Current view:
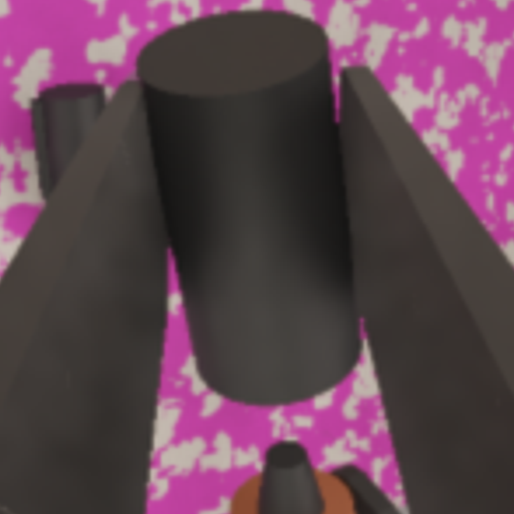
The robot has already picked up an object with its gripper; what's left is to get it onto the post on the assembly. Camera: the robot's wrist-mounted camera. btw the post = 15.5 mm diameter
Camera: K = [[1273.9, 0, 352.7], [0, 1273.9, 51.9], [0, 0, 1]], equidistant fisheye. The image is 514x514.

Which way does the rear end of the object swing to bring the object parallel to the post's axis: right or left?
Right
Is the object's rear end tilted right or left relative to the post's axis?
Left
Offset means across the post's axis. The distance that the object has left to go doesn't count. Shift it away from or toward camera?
Toward
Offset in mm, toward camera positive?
-4 mm
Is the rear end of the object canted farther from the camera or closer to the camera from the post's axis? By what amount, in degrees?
0 degrees
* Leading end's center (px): (278, 352)
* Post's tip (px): (286, 454)
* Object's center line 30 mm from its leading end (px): (239, 104)
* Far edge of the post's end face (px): (284, 440)
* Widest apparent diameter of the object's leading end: 169 px
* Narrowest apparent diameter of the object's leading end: 105 px
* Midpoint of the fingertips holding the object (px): (252, 165)
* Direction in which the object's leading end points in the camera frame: [0.09, 0.90, 0.43]
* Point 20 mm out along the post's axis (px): (274, 308)
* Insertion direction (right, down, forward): [0.03, 0.90, 0.43]
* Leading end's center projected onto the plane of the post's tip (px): (285, 427)
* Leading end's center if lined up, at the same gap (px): (279, 379)
